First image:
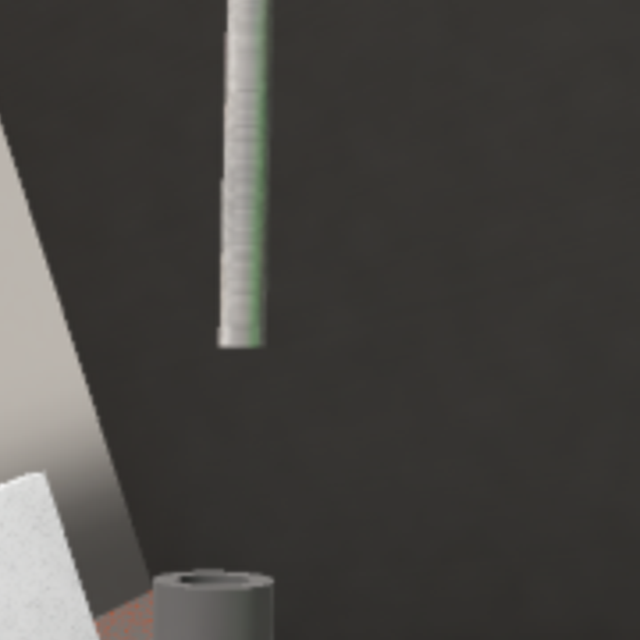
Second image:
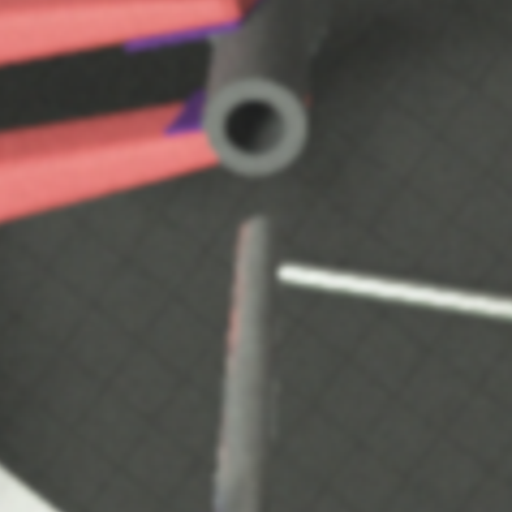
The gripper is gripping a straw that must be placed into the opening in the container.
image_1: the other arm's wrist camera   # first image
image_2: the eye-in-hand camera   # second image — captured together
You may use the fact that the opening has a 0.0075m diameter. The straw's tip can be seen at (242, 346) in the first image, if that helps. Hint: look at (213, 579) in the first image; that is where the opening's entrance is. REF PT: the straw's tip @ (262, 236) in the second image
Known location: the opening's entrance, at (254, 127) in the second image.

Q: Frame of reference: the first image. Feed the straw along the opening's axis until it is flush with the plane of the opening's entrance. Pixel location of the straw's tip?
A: (238, 578)
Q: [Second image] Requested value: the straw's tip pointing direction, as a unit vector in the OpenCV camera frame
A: [0.00, -0.34, 0.94]
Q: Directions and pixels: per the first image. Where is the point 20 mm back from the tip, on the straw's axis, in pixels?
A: (247, 148)
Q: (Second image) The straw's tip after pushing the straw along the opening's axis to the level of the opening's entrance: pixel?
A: (270, 142)
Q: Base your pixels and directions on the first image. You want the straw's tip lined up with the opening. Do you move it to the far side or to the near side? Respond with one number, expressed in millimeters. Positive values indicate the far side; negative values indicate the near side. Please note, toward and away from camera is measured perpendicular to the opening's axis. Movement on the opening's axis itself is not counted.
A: -1.0
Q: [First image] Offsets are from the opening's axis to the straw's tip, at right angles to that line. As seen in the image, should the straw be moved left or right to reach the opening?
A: Left
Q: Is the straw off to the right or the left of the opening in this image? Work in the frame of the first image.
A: The right
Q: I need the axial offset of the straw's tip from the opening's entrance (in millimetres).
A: 23.3 mm
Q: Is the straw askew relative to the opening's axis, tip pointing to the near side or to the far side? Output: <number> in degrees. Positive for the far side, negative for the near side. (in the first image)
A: 0
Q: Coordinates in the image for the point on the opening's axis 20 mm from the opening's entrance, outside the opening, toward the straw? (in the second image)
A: (245, 206)
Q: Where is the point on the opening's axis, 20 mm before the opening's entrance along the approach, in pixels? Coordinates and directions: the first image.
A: (217, 379)
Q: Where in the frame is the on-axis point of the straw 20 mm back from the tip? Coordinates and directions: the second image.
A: (255, 333)
